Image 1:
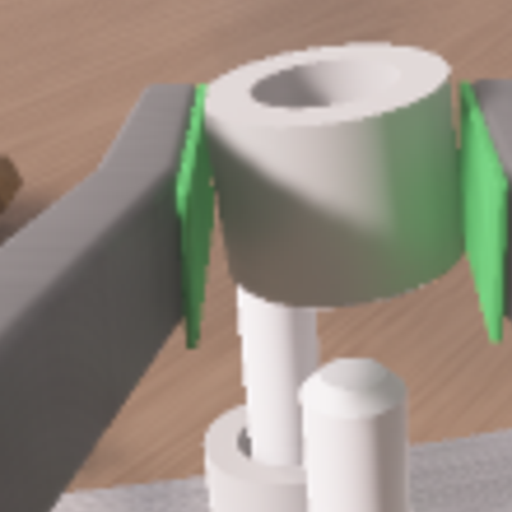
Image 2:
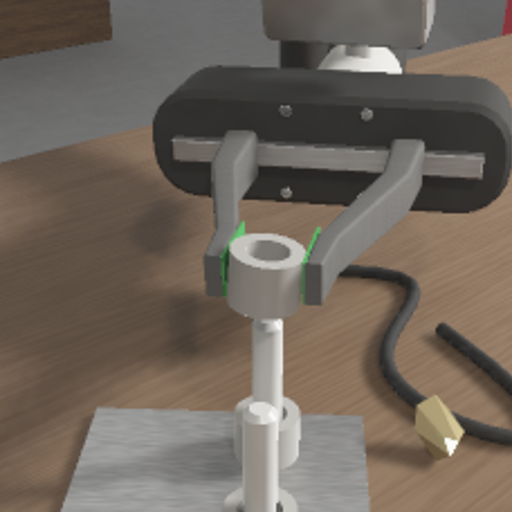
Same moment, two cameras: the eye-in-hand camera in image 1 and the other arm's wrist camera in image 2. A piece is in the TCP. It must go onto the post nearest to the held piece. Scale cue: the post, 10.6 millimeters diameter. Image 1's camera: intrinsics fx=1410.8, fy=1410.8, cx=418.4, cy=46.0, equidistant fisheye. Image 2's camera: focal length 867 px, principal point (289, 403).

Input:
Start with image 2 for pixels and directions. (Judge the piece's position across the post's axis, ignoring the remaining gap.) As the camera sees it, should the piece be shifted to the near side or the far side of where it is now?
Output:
the far side
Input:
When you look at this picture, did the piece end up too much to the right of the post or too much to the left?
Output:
left
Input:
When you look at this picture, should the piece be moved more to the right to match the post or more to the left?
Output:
right
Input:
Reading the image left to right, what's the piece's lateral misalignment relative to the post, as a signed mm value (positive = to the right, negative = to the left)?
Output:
-2 mm
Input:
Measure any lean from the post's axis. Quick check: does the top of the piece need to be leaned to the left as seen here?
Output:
Yes.
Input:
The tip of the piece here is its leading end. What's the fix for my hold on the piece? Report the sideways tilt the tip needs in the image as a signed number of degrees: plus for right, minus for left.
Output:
5°
